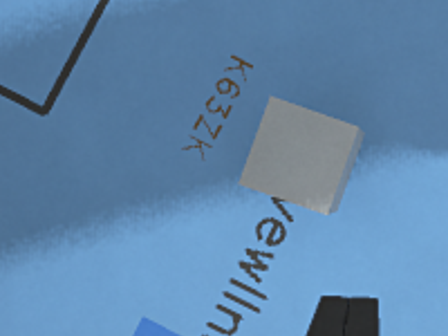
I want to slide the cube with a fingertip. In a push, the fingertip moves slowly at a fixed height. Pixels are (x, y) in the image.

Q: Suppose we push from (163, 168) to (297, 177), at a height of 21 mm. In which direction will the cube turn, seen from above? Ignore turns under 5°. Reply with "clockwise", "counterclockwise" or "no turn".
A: counterclockwise
